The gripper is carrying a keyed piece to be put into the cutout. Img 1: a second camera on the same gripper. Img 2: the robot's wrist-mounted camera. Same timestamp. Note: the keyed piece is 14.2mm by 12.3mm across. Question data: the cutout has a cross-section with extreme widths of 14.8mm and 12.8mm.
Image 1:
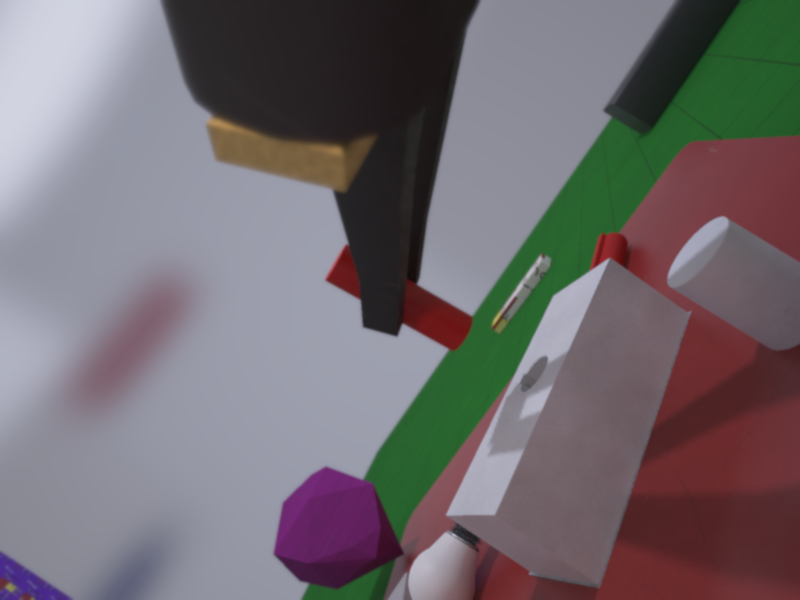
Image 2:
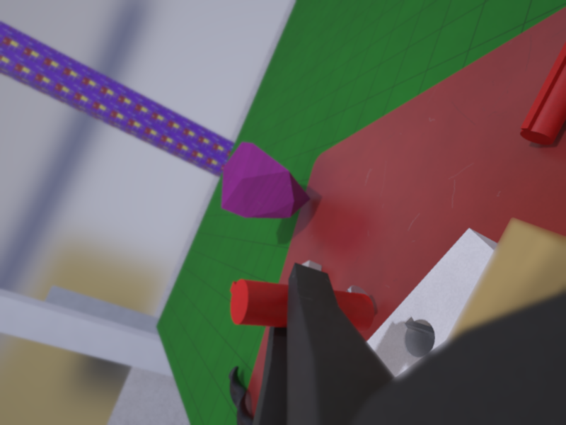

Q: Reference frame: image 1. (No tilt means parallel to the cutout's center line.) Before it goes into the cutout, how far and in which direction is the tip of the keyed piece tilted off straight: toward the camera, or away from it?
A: 9° away from the camera
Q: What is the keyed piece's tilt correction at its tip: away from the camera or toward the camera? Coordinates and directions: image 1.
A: The tip needs 9° toward the camera.
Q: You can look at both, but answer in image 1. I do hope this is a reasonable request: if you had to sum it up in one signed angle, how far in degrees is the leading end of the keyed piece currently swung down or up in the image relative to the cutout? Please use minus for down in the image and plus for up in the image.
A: +5°
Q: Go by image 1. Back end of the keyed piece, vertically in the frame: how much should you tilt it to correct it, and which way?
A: 5°, up
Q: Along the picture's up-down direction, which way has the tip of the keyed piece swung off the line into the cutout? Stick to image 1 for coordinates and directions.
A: Upward
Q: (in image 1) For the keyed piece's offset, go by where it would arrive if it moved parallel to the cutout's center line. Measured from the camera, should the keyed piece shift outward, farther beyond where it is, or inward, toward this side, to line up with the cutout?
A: Inward
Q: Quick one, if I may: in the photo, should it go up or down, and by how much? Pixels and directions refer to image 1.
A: Up, 2.3 mm
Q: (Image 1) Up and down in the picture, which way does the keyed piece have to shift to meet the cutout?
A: Up
